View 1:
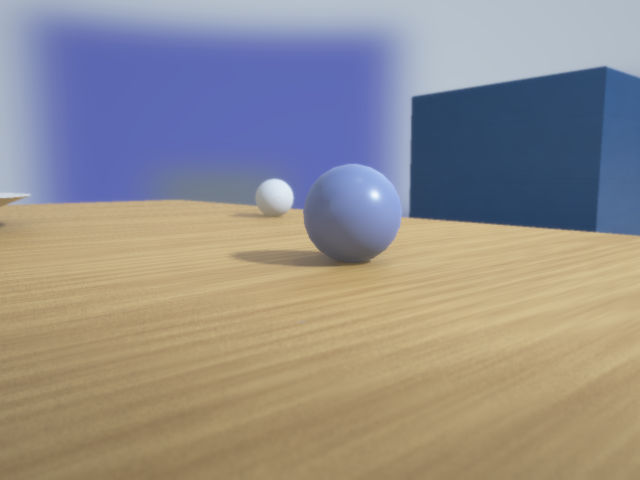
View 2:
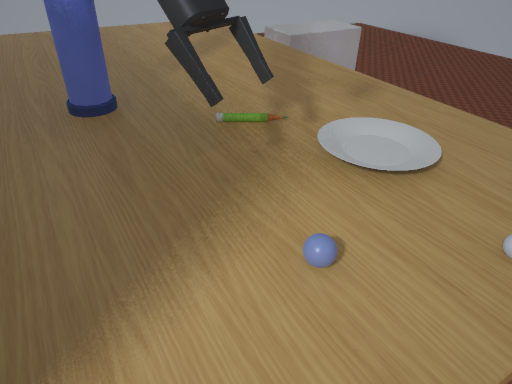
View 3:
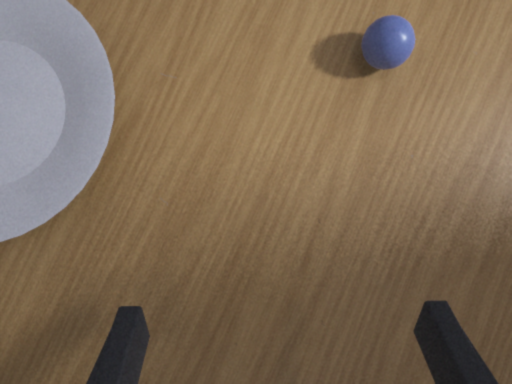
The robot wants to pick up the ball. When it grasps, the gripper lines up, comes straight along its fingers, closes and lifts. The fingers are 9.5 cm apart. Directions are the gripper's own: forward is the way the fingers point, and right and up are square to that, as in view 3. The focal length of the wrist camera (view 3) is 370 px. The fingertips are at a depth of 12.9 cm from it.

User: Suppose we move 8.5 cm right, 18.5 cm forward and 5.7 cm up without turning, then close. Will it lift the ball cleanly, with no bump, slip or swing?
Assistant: Yes

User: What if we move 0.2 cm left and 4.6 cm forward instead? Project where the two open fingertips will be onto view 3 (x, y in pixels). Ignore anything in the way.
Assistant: (165, 234) and (376, 231)

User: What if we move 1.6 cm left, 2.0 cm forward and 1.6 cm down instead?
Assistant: (124, 304) and (352, 300)

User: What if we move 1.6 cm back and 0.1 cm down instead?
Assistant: (135, 368) and (436, 362)

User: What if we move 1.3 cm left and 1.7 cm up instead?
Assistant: (96, 288) and (390, 283)

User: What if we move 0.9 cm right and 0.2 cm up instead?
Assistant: (173, 317) and (446, 312)

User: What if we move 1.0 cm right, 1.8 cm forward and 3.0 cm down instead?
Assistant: (190, 329) and (407, 325)

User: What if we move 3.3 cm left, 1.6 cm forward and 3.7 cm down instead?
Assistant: (94, 345) and (310, 341)
